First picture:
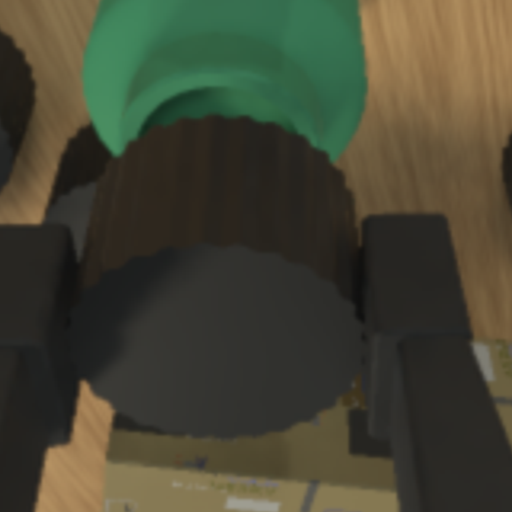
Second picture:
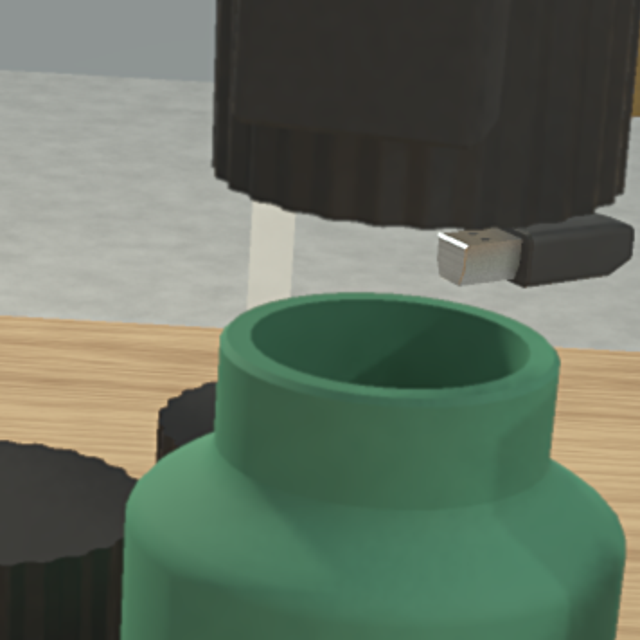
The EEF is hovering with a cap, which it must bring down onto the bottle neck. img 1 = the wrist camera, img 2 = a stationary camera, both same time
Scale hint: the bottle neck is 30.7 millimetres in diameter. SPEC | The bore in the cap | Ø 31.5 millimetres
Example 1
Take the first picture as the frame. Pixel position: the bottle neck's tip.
x=219, y=157
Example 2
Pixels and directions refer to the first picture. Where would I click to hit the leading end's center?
x=224, y=219
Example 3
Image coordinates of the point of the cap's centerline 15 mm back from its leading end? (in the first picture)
x=219, y=301
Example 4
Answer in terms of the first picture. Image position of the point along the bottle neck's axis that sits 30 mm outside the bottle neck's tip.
x=206, y=303
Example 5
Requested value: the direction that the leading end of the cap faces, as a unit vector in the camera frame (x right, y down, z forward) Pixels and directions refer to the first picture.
[0.01, -0.68, 0.73]
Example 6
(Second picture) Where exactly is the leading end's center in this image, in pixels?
x=417, y=173
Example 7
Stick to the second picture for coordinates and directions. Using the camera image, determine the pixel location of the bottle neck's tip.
x=390, y=342
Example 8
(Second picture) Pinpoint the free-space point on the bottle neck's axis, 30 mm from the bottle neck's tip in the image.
x=417, y=2
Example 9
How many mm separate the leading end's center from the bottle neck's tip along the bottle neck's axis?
15.9 mm
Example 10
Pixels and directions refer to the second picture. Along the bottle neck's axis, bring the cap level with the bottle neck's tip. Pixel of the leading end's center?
x=403, y=350
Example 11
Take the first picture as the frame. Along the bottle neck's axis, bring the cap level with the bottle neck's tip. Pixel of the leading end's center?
x=230, y=149
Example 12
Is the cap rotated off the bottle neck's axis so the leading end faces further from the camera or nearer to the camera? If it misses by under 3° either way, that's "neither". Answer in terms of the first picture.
neither
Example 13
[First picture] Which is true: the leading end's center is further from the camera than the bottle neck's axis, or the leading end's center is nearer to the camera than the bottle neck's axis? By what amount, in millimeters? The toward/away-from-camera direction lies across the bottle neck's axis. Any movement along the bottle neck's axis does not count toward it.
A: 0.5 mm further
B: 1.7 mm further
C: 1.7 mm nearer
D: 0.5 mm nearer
C
